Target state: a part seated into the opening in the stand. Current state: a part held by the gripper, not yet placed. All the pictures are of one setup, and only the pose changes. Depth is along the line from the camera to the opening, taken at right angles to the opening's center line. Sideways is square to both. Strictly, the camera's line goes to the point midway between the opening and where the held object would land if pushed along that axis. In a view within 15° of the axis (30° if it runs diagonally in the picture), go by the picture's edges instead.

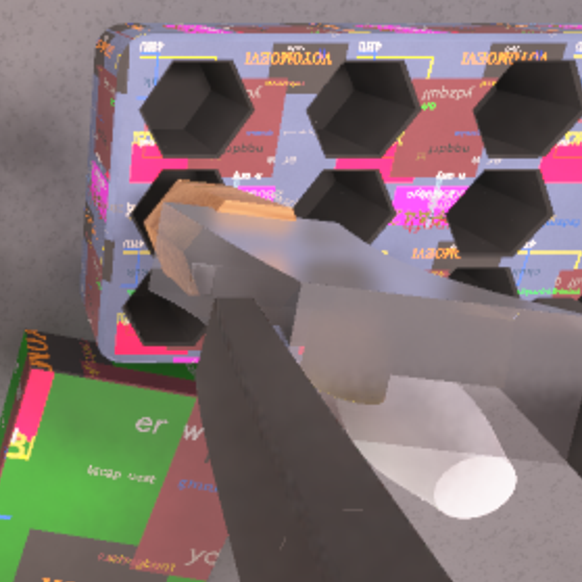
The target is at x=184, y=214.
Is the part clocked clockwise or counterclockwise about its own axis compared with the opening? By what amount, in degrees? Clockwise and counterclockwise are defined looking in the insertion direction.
clockwise, 7°
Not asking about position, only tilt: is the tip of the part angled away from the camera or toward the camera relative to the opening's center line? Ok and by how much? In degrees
away, 8°
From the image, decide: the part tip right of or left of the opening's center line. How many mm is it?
left, 0.1 mm
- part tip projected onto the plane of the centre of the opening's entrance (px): x=184, y=215
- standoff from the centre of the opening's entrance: 8.4 mm

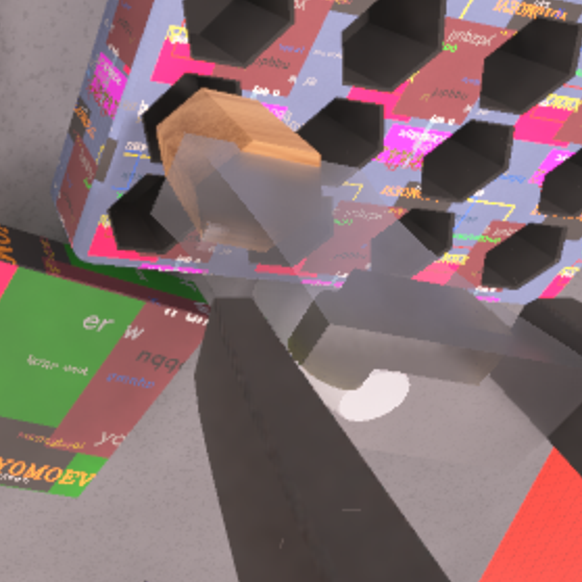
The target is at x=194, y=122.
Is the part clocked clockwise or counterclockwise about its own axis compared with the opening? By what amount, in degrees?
clockwise, 1°
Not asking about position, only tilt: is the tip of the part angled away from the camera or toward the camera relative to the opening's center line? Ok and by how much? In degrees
away, 5°
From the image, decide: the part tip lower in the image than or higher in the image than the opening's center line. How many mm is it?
lower, 0.1 mm
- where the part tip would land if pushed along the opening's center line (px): x=194, y=123
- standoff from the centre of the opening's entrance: 8.0 mm

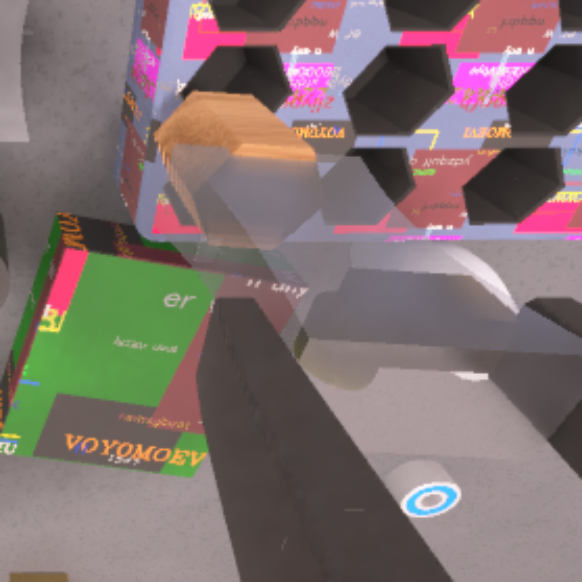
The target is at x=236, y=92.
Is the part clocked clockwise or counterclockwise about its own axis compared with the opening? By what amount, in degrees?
clockwise, 5°
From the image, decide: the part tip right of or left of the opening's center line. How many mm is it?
left, 12.9 mm
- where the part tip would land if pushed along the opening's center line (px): x=188, y=114
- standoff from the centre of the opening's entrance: 14.1 mm

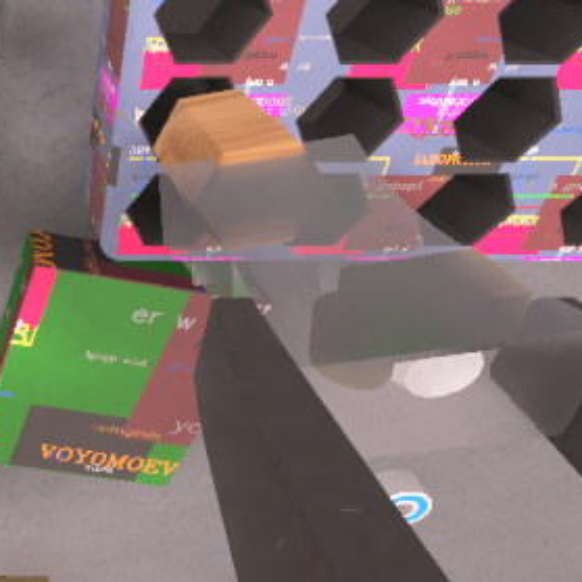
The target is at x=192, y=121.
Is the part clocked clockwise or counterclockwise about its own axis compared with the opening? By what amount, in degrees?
counterclockwise, 11°
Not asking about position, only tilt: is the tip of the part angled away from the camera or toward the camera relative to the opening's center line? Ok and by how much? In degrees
0°
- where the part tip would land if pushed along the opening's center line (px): x=187, y=111
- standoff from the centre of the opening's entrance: 16.2 mm

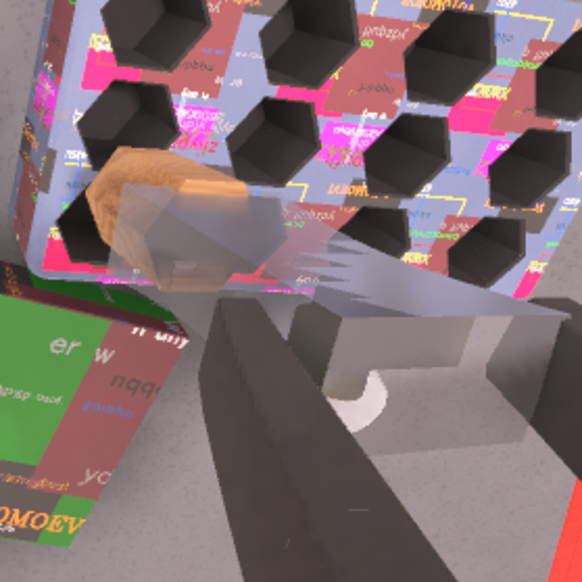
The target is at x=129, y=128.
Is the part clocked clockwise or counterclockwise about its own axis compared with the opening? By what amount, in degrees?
0°
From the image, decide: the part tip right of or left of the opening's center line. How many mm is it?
left, 11.5 mm
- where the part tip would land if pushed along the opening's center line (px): x=115, y=172
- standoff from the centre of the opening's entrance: 13.9 mm
